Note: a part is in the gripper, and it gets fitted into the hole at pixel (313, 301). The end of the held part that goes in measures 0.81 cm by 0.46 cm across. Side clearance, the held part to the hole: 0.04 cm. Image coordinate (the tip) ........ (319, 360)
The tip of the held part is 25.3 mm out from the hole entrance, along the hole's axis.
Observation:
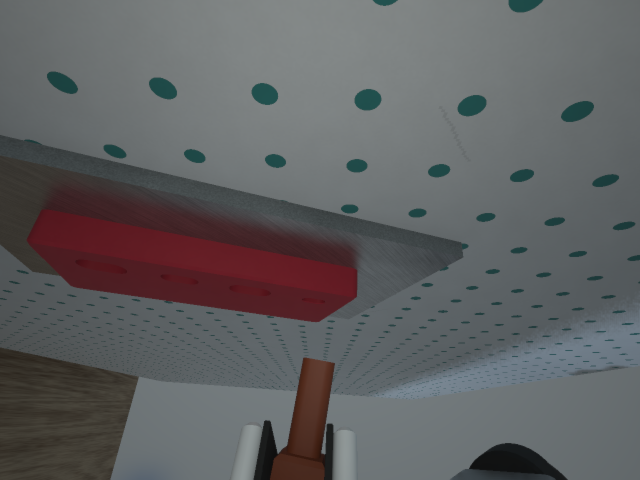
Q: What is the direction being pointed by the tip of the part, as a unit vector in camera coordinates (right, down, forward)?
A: [0.18, -0.92, 0.35]
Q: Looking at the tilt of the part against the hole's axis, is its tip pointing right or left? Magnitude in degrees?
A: Right, 6 degrees
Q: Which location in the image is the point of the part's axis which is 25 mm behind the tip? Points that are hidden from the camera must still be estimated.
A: (299, 476)
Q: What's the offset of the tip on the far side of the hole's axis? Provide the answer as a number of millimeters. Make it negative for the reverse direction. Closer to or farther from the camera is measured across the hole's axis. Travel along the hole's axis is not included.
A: -34.6
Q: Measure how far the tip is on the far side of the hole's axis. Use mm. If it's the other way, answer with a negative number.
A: -34.6
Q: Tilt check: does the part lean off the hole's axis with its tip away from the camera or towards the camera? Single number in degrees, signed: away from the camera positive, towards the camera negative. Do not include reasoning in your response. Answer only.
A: -6
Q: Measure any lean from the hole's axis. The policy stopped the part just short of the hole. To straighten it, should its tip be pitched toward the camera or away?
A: Its tip should be pitched away from the camera.
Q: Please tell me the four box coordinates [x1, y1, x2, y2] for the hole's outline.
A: [302, 298, 325, 303]
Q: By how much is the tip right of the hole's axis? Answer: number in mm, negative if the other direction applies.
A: 2.9
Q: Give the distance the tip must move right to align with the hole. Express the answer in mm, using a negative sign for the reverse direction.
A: -2.9
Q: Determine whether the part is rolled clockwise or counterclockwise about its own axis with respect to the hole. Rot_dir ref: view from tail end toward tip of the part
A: Counterclockwise
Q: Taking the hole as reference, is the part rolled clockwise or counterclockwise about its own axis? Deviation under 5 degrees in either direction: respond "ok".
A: Counterclockwise
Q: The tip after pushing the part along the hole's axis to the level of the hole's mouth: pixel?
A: (325, 266)
